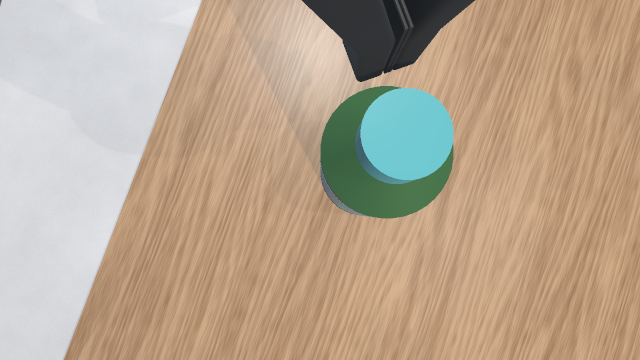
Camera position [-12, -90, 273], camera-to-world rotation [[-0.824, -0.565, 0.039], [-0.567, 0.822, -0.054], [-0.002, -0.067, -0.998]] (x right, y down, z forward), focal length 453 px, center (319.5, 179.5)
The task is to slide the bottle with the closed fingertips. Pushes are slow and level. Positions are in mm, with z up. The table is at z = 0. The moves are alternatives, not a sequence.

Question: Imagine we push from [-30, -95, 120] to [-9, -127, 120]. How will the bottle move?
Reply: It starts to tip over.

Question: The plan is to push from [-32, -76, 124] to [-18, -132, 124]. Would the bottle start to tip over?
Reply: Yes
